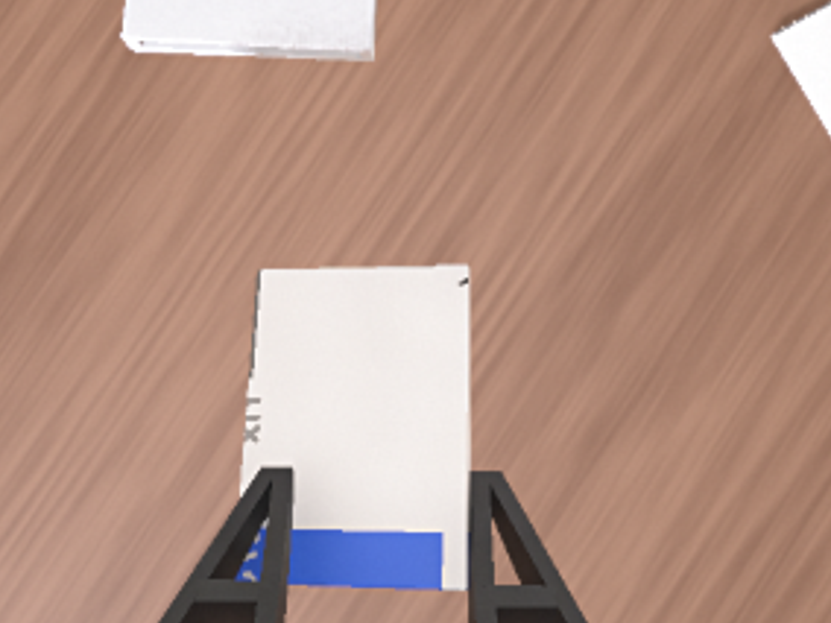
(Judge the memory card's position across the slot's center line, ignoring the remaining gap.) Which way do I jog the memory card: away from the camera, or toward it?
toward
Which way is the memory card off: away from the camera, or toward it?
away
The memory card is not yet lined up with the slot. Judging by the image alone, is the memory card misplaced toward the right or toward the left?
Toward the right
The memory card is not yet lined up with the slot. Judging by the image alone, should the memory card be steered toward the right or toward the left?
Toward the left
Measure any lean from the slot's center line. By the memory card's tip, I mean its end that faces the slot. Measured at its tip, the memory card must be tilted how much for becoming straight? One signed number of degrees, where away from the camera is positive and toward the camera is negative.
-8°
